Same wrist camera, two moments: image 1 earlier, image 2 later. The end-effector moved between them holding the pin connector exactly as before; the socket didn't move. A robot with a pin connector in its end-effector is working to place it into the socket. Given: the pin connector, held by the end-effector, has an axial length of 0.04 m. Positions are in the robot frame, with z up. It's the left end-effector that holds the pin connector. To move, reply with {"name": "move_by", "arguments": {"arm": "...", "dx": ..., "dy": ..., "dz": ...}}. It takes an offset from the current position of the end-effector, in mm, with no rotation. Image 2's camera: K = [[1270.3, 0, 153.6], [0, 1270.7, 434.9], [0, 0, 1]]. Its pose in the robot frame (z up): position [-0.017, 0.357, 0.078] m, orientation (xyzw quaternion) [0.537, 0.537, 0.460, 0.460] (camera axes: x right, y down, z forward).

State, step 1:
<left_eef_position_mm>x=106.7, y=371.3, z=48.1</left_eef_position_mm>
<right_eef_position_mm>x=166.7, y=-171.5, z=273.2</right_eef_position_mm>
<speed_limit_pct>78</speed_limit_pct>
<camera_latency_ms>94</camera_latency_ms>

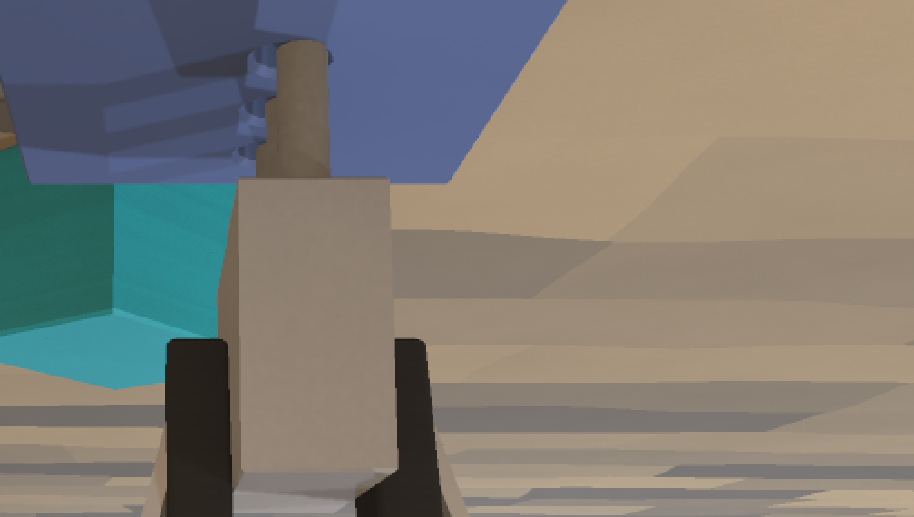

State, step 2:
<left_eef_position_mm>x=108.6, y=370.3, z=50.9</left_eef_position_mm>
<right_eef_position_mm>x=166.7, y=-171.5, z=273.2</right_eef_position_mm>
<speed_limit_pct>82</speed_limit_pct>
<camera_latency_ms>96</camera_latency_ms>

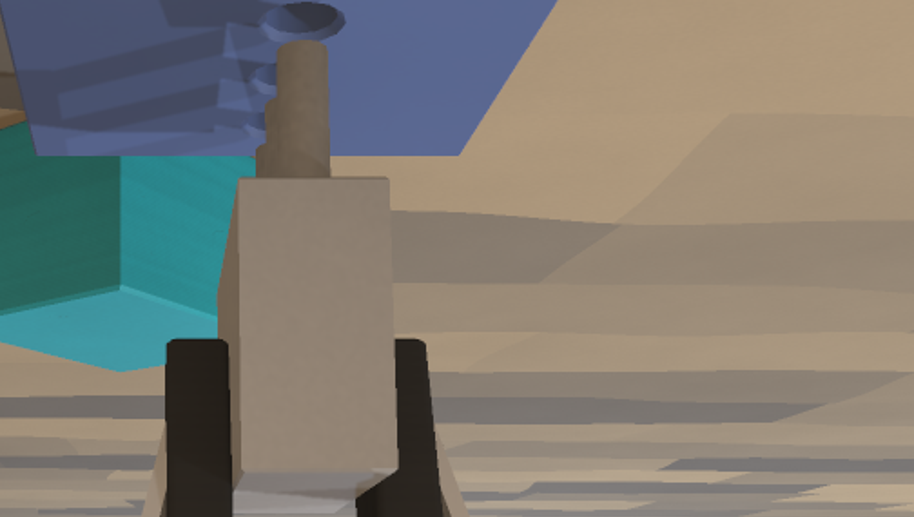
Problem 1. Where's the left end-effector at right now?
x=108.6, y=370.3, z=50.9
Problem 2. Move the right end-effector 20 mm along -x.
{"name": "move_by", "arguments": {"arm": "right", "dx": -20.0, "dy": 0.0, "dz": 0.0}}
